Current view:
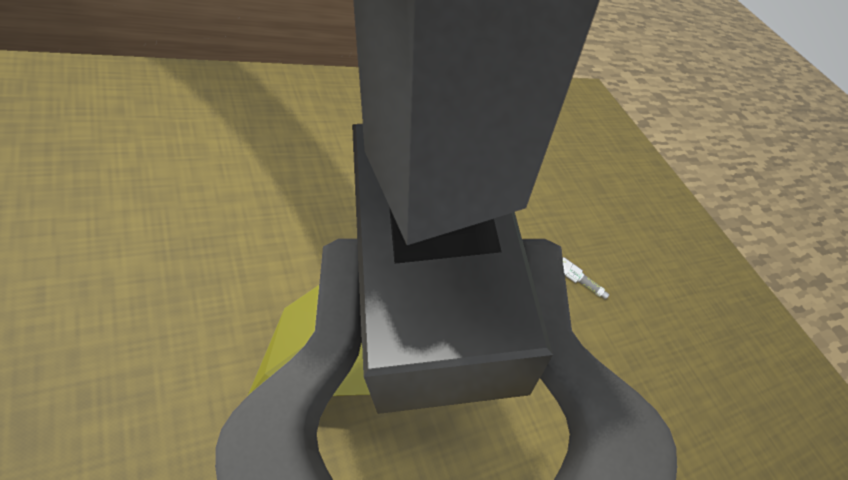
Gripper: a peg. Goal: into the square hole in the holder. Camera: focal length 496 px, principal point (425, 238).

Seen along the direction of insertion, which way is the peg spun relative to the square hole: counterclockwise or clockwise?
It's spun counterclockwise.
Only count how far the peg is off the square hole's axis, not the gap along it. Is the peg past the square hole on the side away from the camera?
No
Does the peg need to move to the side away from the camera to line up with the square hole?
Yes
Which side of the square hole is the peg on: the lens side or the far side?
the lens side
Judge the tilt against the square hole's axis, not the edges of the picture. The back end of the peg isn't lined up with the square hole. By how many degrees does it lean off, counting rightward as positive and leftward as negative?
+4°
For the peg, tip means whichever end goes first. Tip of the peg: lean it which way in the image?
Right
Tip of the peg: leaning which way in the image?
Left
